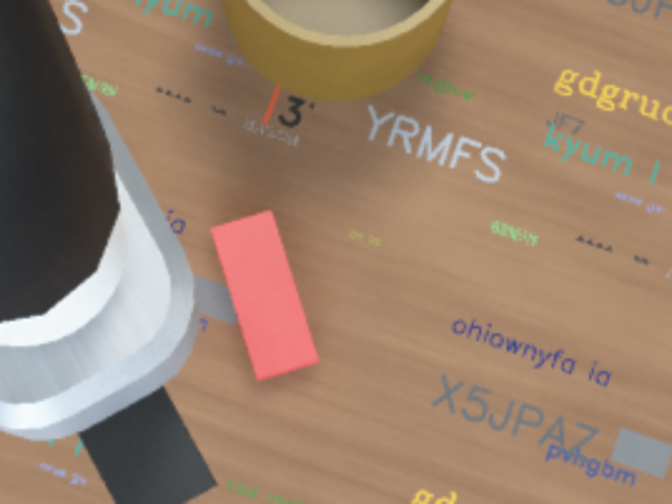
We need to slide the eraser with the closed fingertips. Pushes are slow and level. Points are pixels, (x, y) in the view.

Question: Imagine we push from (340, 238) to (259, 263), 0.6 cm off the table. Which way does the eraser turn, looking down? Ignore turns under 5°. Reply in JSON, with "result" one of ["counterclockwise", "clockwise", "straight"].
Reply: {"result": "counterclockwise"}
